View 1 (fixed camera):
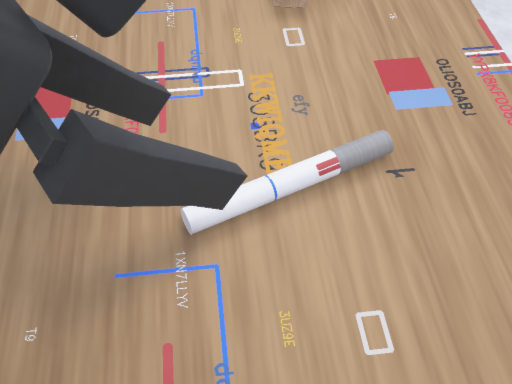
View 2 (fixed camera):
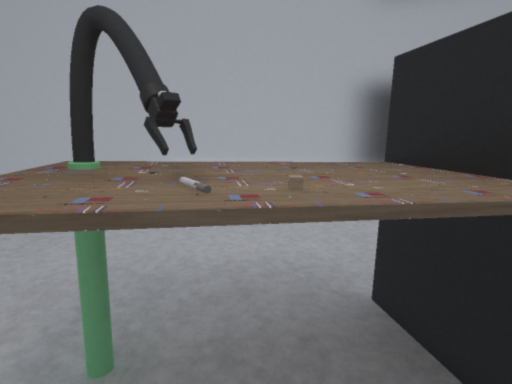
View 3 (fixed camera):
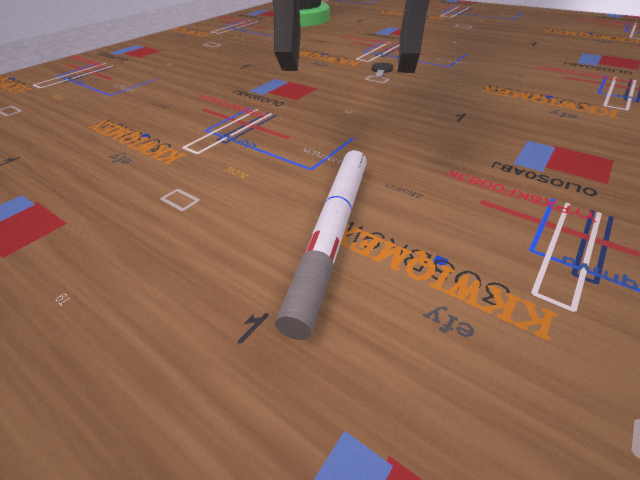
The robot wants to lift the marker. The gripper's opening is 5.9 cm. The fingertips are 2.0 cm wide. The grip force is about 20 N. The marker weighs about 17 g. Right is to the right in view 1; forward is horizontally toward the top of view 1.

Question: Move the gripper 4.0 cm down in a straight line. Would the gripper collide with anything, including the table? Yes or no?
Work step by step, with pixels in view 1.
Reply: Path of the gripper's tip: (190, 143) to (196, 196)
Height above the table: 7.4 cm to 3.4 cm
Nothing is in the way.
Answer: No
